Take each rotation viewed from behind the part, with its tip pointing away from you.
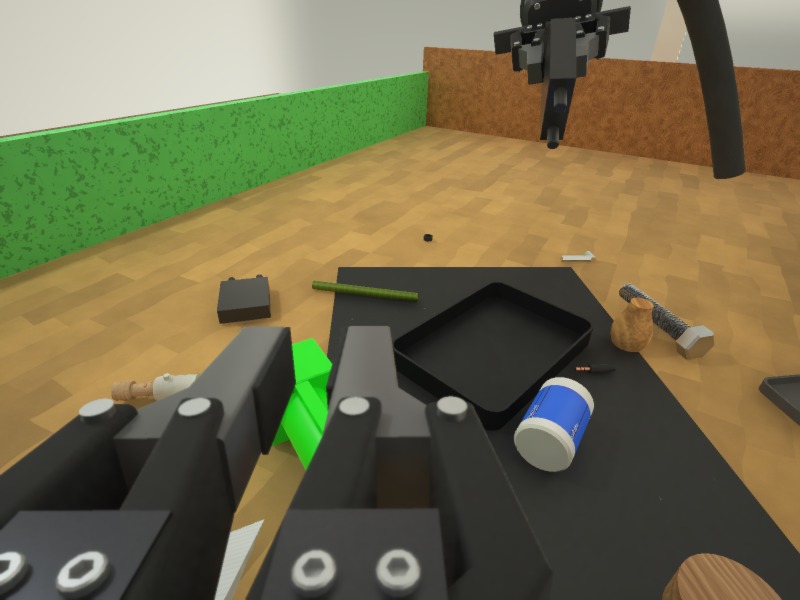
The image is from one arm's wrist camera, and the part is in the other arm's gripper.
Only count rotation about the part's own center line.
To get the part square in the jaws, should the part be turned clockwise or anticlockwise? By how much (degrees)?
Clockwise, 9°

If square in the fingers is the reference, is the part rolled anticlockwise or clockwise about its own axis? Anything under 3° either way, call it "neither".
Anticlockwise
